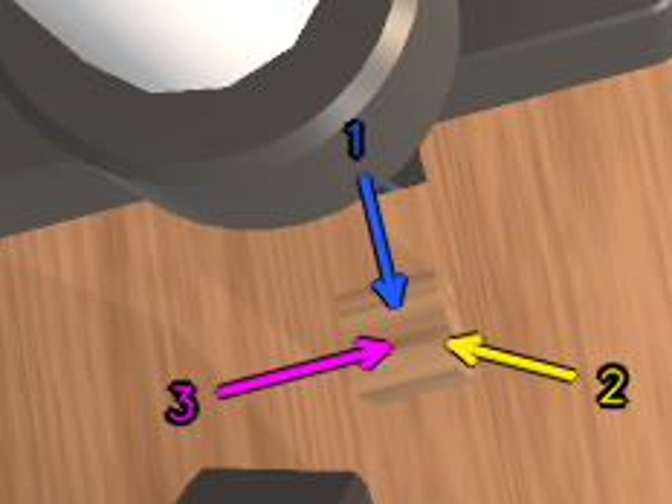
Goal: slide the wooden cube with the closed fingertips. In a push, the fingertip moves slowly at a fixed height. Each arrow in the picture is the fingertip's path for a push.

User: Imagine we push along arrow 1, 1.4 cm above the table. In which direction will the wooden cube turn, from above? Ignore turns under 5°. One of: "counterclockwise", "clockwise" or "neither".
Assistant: neither
